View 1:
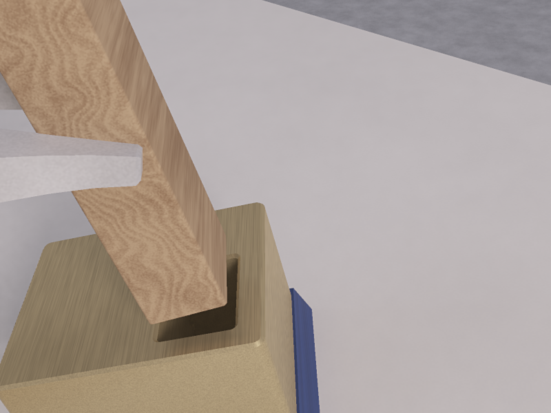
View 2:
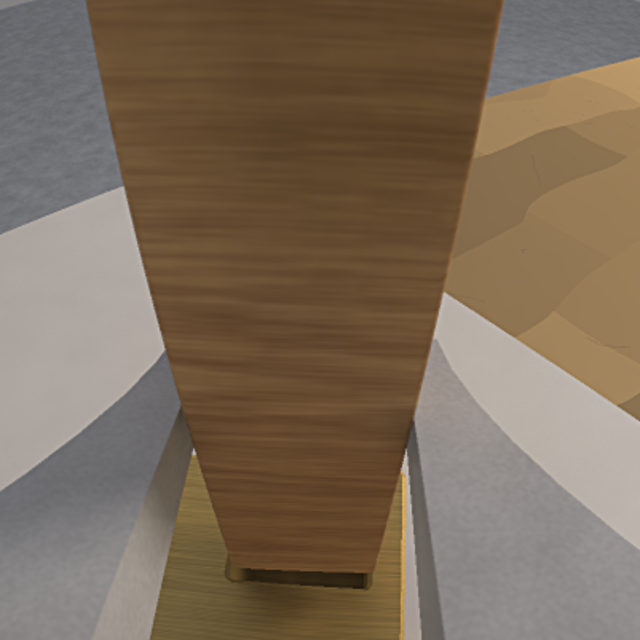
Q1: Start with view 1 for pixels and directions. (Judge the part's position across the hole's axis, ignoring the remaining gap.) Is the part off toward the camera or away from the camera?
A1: toward the camera

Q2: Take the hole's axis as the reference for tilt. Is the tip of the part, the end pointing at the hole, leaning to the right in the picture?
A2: Yes

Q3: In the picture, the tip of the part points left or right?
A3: right

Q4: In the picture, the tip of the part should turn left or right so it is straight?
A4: left

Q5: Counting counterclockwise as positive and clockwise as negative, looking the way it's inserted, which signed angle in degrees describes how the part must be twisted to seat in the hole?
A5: -2°
